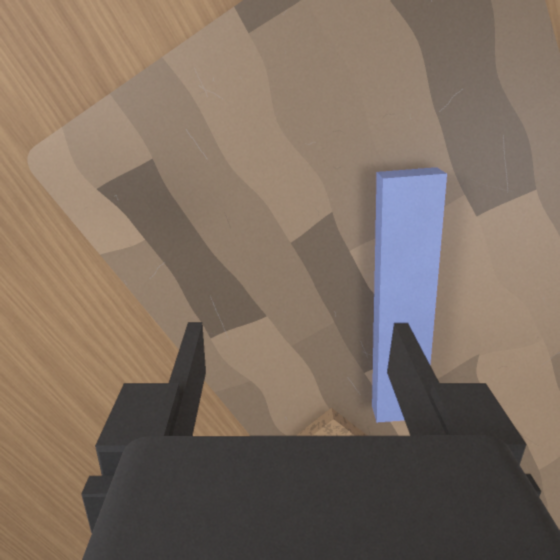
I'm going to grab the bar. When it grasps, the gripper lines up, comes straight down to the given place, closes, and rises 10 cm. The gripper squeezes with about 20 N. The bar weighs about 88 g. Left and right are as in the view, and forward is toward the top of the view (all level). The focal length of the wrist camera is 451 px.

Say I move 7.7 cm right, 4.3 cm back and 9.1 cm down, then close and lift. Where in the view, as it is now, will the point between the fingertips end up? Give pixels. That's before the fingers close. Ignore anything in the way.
[417, 318]

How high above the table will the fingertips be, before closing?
2.8 cm

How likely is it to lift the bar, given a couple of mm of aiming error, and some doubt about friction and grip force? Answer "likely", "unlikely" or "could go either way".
unlikely

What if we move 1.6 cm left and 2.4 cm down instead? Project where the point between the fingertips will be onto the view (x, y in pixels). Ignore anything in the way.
[255, 314]

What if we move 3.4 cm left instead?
[207, 347]

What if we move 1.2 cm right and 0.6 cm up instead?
[331, 356]

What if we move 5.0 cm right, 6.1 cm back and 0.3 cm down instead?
[408, 458]
